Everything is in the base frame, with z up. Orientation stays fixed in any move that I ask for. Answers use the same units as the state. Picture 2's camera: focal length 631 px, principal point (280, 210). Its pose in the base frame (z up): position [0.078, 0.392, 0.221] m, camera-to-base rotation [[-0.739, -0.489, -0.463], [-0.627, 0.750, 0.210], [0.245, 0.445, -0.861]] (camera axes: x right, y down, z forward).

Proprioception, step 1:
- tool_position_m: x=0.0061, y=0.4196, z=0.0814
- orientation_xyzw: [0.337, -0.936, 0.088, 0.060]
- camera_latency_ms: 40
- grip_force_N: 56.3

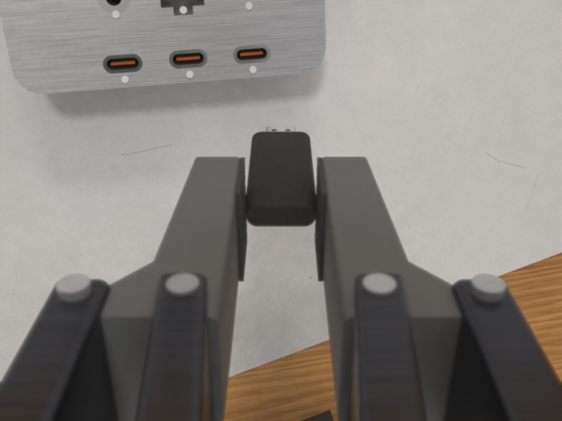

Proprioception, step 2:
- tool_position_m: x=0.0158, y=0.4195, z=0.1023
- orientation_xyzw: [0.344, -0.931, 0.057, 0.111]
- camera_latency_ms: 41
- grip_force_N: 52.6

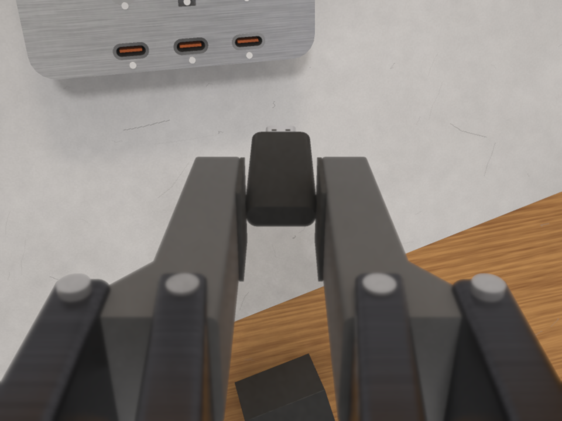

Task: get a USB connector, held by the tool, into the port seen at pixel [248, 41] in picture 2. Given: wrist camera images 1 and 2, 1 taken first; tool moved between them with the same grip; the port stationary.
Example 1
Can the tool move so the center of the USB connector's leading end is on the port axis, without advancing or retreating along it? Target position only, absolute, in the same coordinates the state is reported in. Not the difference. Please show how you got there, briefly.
Now at x=0.0158, y=0.4195, z=0.1023
Move by x=0.0090, y=-0.0111, z=0.0000
x: 0.0158 + 0.0090 = 0.0248
y: 0.4195 - 0.0111 = 0.4084
z: 0.1023 + 0.0000 = 0.1023
So: x=0.0248, y=0.4084, z=0.1023
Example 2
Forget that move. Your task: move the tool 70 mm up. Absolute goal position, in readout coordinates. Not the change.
x=0.0158, y=0.4195, z=0.1723
